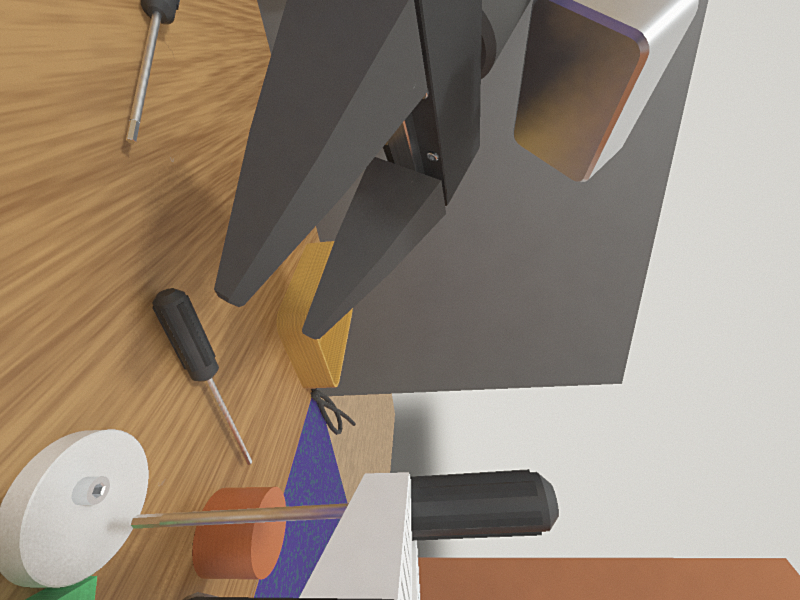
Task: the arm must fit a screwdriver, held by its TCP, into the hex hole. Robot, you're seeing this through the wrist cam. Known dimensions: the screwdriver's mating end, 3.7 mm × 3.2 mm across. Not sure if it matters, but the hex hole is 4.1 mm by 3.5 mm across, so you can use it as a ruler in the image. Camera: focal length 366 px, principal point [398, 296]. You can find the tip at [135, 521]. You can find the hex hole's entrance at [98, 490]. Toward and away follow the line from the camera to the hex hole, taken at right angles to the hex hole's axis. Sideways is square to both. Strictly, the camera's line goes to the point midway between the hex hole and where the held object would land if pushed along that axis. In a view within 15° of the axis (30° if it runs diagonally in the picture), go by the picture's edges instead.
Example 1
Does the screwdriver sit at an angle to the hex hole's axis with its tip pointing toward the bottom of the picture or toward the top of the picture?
down
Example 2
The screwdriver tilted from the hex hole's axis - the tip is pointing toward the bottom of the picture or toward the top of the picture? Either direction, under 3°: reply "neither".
neither
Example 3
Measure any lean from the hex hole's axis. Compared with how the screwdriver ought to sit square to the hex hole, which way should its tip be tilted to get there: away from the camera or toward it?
Toward it
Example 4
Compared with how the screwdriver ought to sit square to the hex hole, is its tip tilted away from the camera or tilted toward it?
Away from the camera
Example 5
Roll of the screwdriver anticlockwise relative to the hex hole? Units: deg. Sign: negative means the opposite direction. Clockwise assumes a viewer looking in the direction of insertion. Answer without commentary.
-2
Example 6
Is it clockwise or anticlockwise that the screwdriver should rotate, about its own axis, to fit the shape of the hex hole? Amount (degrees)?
anticlockwise, 2°
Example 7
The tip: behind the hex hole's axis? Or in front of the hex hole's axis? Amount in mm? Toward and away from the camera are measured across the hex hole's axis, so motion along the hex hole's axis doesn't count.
in front, 4 mm
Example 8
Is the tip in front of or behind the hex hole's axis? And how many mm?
in front, 4 mm
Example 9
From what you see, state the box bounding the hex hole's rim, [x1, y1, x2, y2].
[93, 483, 103, 496]
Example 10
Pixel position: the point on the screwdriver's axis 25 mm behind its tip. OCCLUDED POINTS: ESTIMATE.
[209, 517]
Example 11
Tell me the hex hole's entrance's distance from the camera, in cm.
17.2 cm
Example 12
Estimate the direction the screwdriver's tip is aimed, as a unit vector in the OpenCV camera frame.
[-0.98, 0.12, 0.12]
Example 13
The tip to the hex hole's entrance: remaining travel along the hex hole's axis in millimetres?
19 mm
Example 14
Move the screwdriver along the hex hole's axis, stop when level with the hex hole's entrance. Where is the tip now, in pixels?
[78, 522]
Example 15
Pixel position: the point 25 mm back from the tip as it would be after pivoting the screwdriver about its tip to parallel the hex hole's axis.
[211, 520]
